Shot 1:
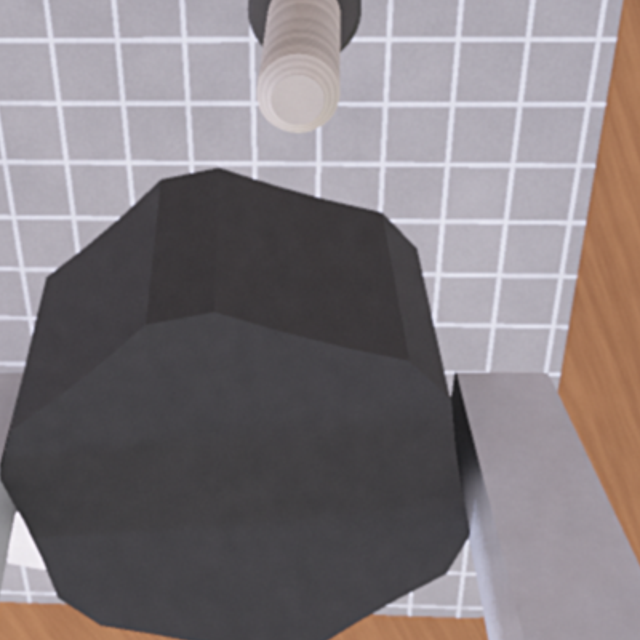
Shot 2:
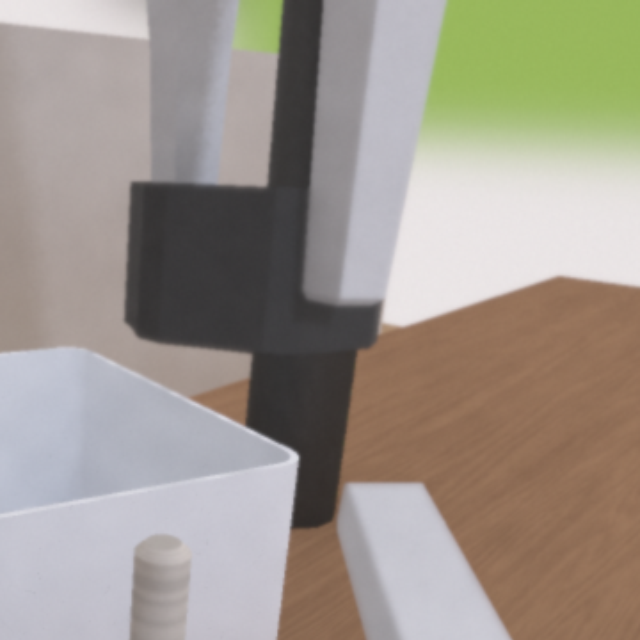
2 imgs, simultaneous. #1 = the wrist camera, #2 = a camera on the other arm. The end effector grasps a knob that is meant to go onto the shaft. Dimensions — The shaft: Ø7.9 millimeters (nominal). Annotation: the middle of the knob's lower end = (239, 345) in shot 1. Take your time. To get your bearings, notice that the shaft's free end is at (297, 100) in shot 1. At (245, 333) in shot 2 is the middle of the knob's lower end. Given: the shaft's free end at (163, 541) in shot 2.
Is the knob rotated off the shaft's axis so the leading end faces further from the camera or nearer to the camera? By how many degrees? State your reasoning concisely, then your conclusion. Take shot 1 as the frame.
Leading end at (239, 345)
10 mm back along its center line: (239, 430)
If it were straight, that would be at (230, 426)
The difference has a component of 3.2 px further from the camera
At about 10.87 px/mm, that's 3.2 / 10.87 = 0.3 mm
Its back end leans asin(0.3 / 10) = 2° that way, so its leading end points nearer to the camera
Final answer: Nearer, 2 deg
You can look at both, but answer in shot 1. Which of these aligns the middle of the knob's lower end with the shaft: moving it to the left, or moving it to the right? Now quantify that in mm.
Right, 2.8 mm
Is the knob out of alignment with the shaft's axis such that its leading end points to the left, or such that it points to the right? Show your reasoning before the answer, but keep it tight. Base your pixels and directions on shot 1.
Leading end at (239, 345)
10 mm back along its center line: (239, 430)
If it were straight, that would be at (230, 426)
The difference has a component of 10.2 px to the right
At about 14.08 px/mm, that's 10.2 / 14.08 = 0.7 mm
Its back end leans asin(0.7 / 10) = 4° that way, so its leading end points to the left
Final answer: Left
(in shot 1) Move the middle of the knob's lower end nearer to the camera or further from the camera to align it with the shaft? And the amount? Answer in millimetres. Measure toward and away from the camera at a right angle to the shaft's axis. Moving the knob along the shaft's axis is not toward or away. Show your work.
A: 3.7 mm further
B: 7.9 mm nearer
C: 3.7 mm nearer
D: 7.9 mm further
Shot 1: leading end at (239, 345), shaft at (297, 100)
Shot 2: leading end at (245, 333), shaft at (163, 541)
Let g be the gap along the axis, d the offset away from shot 1's camera, and s the offset to the right in shot 1
s ≈ -2.8 mm
In shot 1 it looks 18.9 mm out along the axis: 0.4 g + 0.92 d + 0.03 s = 18.9
In shot 2 it looks 26.6 mm out along the axis: 0.9 g + 0.17 d + 0.39 s = 26.6
Solving: g = 29.3 mm, d = 7.9 mm
Final answer: B
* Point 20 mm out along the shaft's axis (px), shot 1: (290, 201)
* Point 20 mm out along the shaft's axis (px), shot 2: (172, 401)
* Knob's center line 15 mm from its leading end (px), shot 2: (256, 208)
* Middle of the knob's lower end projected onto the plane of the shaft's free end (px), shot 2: (225, 544)
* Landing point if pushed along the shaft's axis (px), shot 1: (260, 174)
